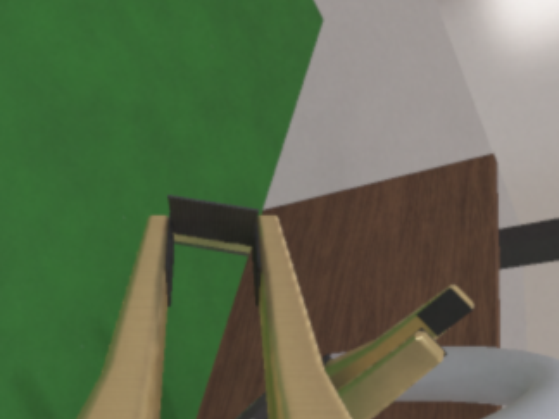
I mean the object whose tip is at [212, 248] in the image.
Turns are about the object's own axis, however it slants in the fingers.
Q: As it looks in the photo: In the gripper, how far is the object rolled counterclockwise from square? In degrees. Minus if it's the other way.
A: -10
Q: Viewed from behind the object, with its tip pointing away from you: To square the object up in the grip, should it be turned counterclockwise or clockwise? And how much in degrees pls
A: Counterclockwise, 10°
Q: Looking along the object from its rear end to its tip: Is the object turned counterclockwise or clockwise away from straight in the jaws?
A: Clockwise
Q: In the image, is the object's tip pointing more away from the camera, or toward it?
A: Away
